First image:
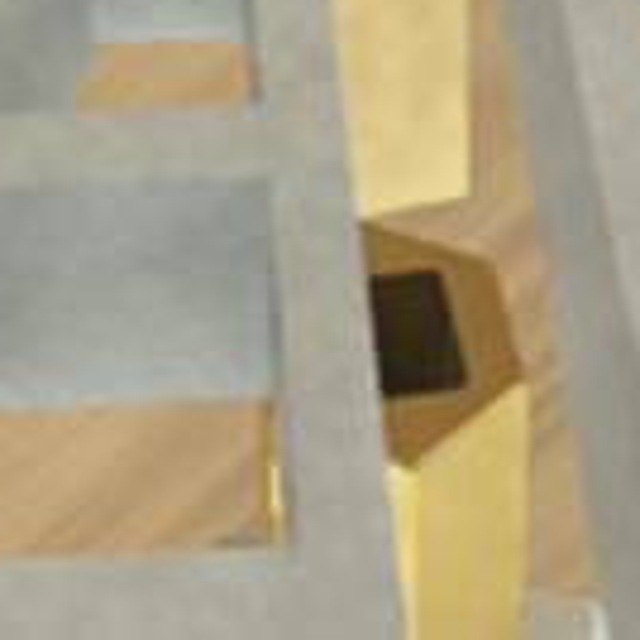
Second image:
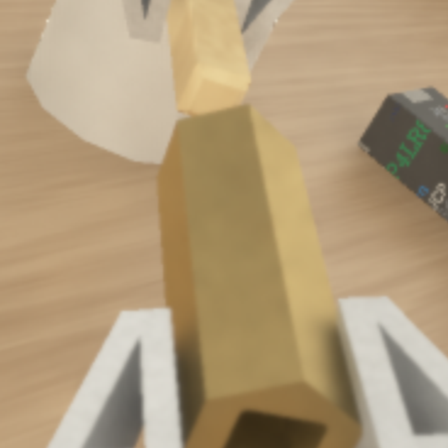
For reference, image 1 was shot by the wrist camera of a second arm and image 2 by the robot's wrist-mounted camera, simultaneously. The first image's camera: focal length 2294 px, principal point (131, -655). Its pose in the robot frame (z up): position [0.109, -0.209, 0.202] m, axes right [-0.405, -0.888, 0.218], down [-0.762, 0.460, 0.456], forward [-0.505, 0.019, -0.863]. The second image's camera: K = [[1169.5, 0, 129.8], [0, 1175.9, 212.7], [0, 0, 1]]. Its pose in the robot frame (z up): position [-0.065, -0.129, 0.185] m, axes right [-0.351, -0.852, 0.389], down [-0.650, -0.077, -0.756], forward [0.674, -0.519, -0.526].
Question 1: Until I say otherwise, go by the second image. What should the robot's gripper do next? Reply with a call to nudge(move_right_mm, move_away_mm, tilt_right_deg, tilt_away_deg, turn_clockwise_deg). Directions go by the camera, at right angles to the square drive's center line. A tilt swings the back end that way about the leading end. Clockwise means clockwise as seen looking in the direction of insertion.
nudge(-0.1, 0.0, 0, 0, 4)
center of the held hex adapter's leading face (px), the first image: (385, 335)
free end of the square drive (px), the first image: (380, 167)
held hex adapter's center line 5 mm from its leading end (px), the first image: (386, 403)
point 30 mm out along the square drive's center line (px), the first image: (387, 572)
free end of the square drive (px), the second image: (214, 100)
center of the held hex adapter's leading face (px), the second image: (225, 161)
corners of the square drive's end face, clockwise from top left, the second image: (201, 72), (246, 87), (227, 127), (182, 113)
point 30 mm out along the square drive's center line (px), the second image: (243, 282)
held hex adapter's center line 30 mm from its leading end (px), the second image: (259, 376)
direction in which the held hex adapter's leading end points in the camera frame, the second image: [-0.02, -0.59, 0.81]
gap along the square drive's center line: 11 mm
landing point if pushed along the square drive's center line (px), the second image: (215, 100)
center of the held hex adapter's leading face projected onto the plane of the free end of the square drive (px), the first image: (383, 167)
